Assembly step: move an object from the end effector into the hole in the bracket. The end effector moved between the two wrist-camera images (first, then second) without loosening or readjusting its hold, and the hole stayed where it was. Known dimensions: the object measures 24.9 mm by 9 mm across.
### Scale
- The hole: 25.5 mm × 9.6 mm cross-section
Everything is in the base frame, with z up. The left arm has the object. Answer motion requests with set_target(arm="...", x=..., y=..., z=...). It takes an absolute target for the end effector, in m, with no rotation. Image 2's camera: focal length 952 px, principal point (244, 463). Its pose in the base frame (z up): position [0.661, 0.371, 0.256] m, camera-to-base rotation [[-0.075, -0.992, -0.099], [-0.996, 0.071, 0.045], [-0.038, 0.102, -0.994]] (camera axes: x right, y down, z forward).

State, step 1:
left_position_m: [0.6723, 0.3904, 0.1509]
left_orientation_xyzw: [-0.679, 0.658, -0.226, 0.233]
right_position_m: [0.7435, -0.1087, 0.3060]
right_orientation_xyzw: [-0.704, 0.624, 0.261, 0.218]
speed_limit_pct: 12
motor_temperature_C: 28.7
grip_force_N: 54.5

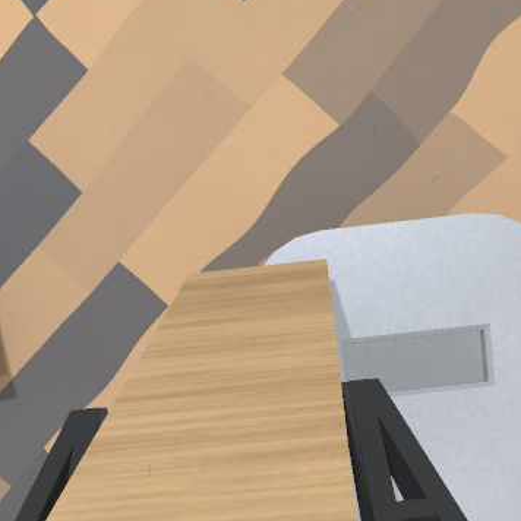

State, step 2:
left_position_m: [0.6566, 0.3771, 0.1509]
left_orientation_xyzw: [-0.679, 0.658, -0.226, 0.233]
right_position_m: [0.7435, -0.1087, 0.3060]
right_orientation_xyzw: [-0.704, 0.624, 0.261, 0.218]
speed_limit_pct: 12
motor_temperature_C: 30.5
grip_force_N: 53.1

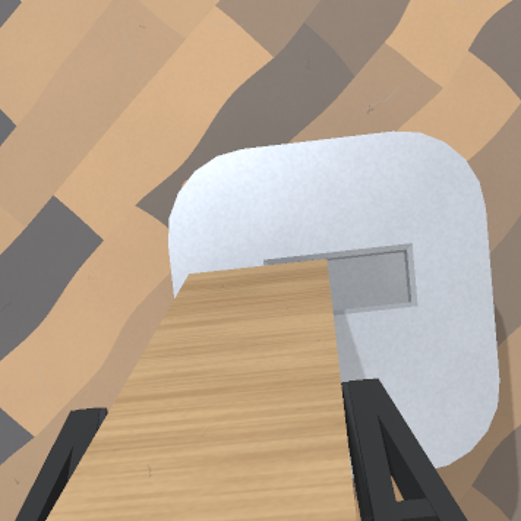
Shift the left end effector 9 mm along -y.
set_target(arm="left", x=0.6566, y=0.3681, z=0.1509)

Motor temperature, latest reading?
30.5 C

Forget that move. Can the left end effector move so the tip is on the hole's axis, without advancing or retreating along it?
set_target(arm="left", x=0.6572, y=0.3623, z=0.1509)
